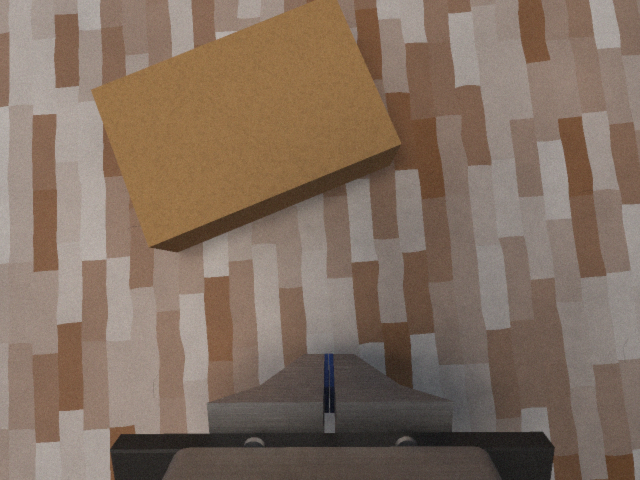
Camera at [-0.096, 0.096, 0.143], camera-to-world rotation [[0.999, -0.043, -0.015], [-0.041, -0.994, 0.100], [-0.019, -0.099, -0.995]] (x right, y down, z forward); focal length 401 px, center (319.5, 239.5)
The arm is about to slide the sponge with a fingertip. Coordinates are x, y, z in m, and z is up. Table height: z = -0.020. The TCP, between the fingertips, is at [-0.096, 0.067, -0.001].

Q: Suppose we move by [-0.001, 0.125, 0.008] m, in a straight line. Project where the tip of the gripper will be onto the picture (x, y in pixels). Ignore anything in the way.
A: [310, 17]

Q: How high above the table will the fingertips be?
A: 0.027 m

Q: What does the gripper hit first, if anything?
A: The sponge
